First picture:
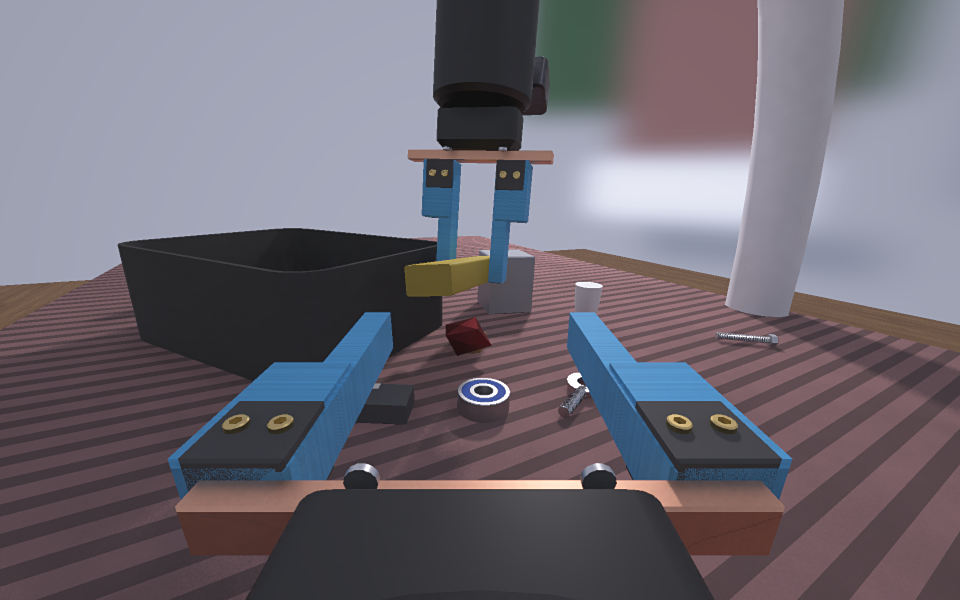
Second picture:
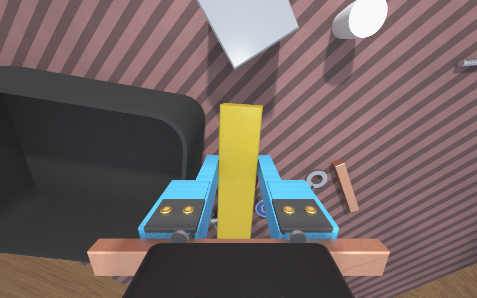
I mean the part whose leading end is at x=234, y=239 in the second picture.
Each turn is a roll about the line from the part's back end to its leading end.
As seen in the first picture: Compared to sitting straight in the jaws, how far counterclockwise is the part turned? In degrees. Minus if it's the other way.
7
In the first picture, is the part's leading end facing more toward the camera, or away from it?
toward
